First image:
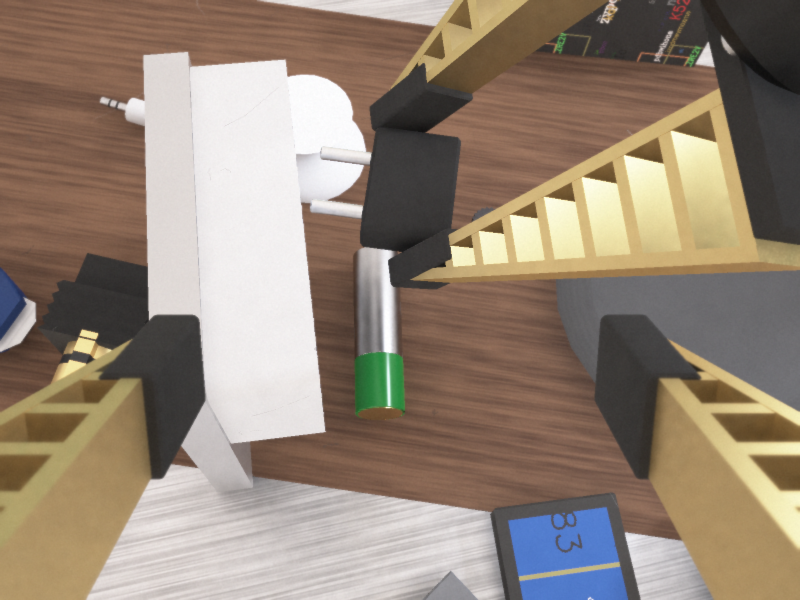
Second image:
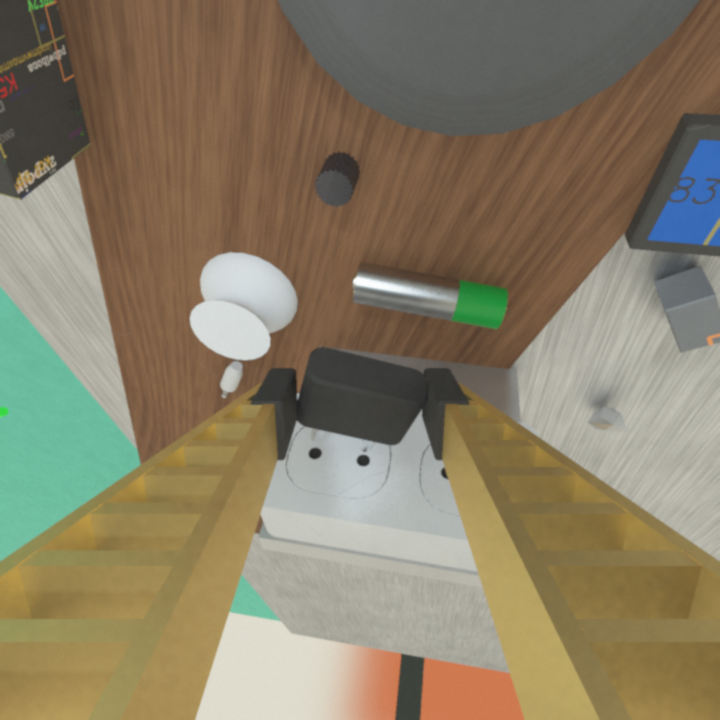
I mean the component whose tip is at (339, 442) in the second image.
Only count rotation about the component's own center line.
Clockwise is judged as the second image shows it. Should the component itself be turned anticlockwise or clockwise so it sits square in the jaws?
anticlockwise
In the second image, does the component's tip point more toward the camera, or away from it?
away
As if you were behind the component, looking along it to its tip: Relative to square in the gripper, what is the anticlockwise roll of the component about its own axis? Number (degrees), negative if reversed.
-5.8
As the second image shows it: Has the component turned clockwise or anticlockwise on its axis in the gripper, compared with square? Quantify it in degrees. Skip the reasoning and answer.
clockwise, 5.8 degrees
